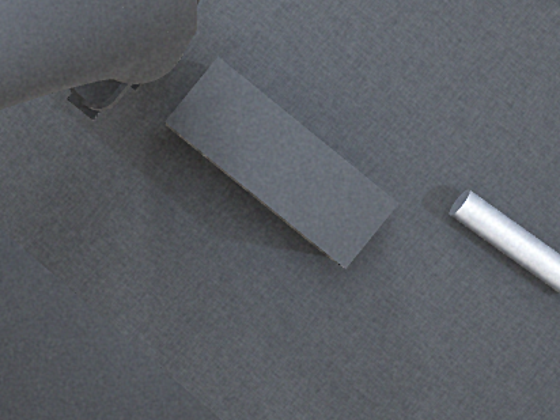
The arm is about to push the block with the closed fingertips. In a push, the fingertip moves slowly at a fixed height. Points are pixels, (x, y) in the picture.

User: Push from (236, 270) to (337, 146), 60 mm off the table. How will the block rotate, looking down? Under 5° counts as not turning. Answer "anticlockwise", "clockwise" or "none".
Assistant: anticlockwise

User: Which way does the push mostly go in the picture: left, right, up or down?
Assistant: up
